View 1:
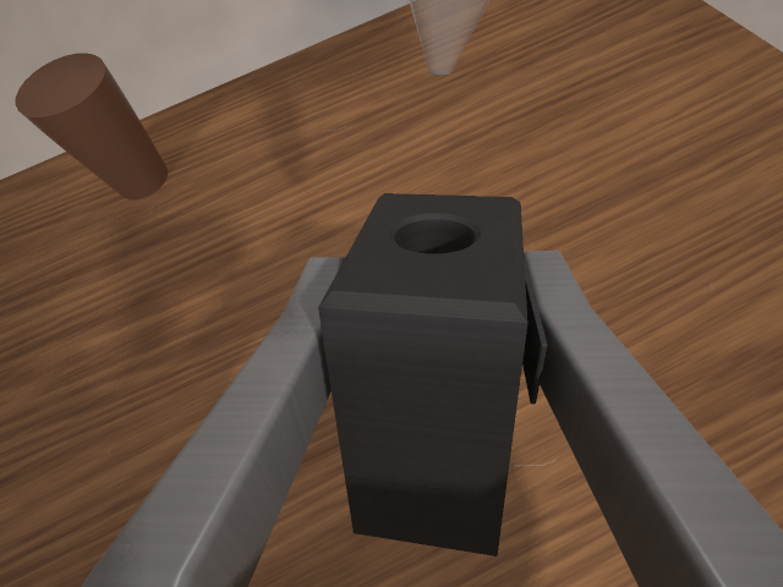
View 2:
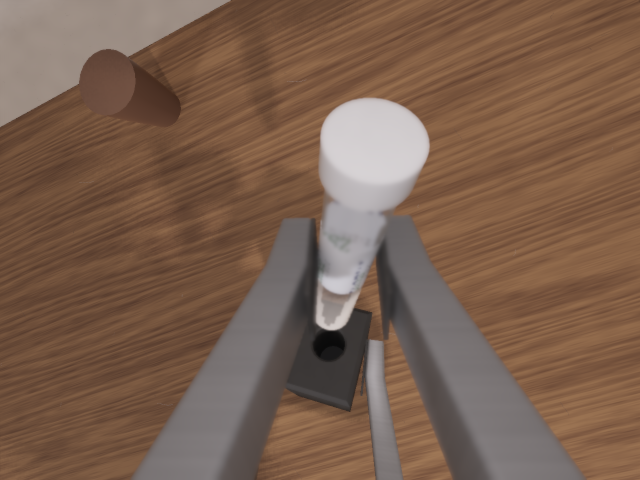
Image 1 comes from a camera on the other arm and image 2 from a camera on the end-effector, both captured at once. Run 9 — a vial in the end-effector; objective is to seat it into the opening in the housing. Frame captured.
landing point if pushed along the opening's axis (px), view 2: (331, 333)
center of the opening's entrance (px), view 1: (434, 231)
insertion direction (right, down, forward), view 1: [0.05, 0.84, 0.55]
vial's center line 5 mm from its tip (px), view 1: (443, 38)
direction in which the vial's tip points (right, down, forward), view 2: [-0.05, 0.44, 0.90]
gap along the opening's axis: 26 mm
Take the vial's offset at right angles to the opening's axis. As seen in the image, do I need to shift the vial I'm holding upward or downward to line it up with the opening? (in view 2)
downward
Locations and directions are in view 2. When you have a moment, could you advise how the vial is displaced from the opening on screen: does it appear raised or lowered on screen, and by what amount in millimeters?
Raised, 4 mm
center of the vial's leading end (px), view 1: (439, 73)
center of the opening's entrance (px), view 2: (328, 343)
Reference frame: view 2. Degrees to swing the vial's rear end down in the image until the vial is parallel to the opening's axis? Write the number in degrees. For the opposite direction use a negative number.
1.1
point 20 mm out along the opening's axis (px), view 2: (326, 334)
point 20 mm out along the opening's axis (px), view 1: (434, 120)
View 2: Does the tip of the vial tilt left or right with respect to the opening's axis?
left
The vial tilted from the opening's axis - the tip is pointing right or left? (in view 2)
left
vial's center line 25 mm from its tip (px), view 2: (333, 301)
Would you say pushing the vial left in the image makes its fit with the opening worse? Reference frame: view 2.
No
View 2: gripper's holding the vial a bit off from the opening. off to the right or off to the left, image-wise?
to the right
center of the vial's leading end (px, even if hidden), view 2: (329, 319)
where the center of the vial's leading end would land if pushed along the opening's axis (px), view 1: (438, 221)
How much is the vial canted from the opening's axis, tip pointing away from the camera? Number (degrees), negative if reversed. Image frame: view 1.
-2.3
